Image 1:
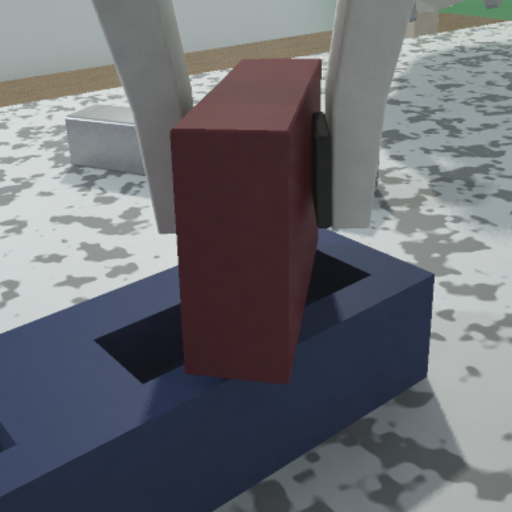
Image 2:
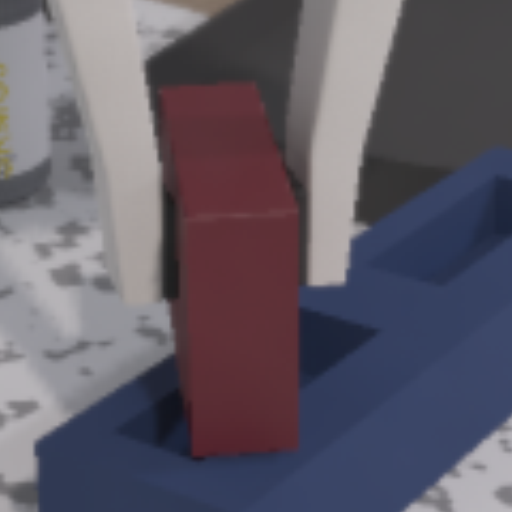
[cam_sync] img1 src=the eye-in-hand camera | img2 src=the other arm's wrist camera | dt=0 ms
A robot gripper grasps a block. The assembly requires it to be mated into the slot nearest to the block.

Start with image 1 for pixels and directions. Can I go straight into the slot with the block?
No. Twist the block 40° clockwise, as seen from its top. Move the block 4 mm left. Then push it straight in.
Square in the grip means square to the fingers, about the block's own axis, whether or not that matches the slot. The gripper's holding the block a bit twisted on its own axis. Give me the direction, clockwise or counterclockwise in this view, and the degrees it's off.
Clockwise, 8°
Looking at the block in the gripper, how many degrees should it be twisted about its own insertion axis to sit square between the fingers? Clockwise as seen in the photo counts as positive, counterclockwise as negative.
-8°
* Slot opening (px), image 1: (240, 305)
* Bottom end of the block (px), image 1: (262, 296)
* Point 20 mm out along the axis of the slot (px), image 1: (235, 201)
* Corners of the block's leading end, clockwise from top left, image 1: (245, 236), (318, 240), (288, 386), (184, 375)
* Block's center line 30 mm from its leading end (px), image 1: (260, 131)
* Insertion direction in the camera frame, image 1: [0.06, 0.92, 0.39]
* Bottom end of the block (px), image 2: (228, 369)
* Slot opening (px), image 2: (253, 378)
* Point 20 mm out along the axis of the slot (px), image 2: (253, 259)
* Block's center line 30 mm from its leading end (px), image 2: (224, 189)
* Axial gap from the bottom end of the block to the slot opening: 2 mm
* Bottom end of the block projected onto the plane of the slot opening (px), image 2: (228, 381)
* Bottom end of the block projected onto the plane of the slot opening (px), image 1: (263, 306)
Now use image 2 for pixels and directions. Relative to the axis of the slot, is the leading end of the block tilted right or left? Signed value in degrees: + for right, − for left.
+1
